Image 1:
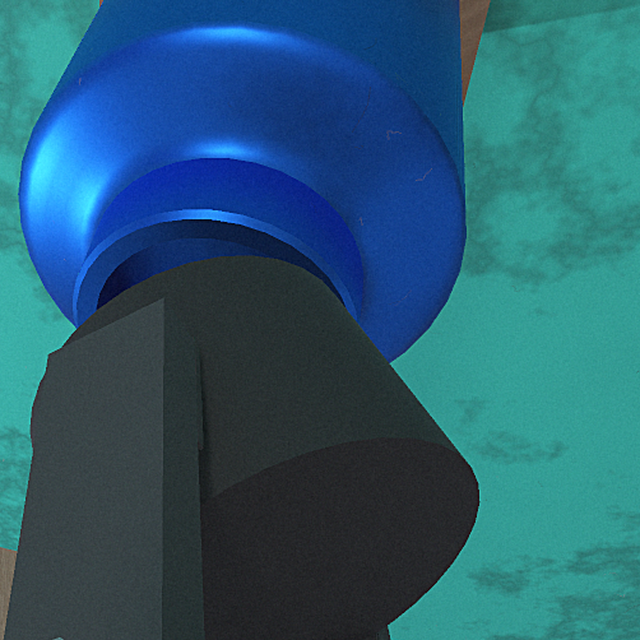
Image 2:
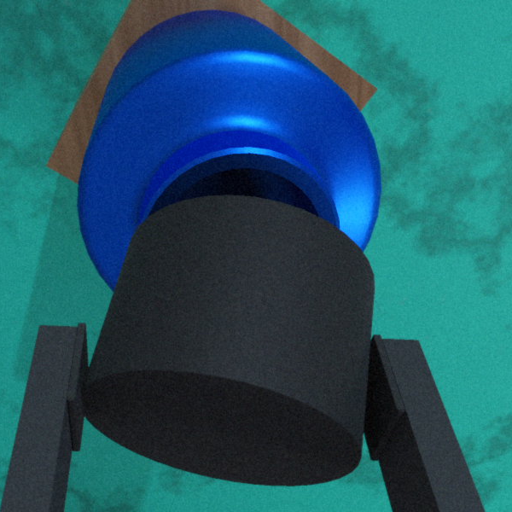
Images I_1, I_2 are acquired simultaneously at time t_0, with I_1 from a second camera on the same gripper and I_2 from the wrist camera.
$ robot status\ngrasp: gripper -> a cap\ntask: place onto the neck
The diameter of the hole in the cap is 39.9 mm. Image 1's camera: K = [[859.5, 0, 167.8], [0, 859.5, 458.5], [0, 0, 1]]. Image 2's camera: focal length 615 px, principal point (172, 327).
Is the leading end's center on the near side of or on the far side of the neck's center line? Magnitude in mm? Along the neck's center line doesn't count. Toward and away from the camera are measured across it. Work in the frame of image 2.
0.0 mm

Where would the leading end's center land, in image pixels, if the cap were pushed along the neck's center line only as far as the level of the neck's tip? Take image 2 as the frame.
(239, 250)

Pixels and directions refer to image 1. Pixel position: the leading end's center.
(195, 400)

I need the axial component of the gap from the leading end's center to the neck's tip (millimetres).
11.9 mm

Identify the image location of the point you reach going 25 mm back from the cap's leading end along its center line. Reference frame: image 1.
(277, 551)

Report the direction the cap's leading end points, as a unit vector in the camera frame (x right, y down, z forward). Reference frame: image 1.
[-0.34, -0.70, 0.63]

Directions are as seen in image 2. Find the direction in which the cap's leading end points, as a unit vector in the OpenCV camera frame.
[0.22, -0.85, 0.48]

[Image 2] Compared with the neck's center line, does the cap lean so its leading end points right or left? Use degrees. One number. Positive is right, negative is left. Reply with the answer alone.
+21

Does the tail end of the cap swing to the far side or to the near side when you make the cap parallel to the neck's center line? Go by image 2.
Near side

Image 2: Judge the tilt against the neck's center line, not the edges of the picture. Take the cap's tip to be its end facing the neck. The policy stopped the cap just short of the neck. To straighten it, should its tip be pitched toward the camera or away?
Its tip should be pitched away from the camera.

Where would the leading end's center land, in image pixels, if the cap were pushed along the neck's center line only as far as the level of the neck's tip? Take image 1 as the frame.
(211, 336)

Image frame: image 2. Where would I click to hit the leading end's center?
(246, 279)

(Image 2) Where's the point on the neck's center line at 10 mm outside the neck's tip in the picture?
(245, 274)

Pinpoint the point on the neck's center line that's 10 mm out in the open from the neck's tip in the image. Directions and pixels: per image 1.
(198, 389)

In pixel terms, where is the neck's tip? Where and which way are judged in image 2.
(239, 250)

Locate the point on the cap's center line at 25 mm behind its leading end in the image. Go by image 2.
(220, 408)

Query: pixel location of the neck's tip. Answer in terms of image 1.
(211, 336)
